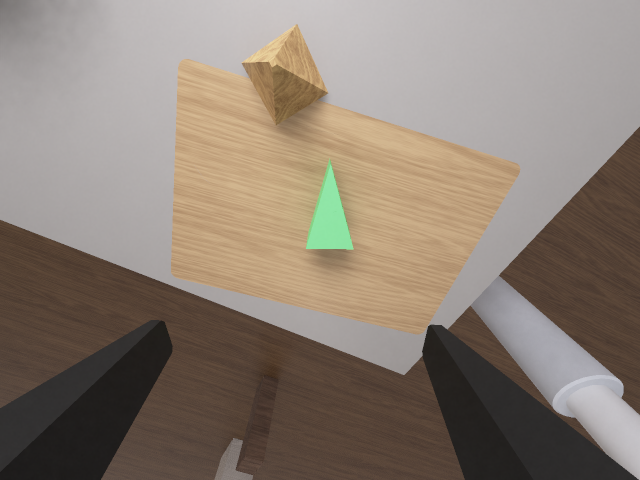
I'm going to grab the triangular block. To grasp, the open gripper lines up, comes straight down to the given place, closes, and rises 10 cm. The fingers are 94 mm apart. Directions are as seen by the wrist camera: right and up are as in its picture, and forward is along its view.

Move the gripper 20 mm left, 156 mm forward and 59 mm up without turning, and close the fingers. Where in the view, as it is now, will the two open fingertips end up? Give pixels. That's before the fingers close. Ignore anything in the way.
(243, 215) and (338, 216)

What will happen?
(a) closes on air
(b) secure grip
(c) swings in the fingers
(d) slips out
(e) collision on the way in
e

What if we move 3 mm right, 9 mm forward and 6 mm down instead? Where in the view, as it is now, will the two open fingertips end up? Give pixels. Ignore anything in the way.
(188, 339) and (421, 343)
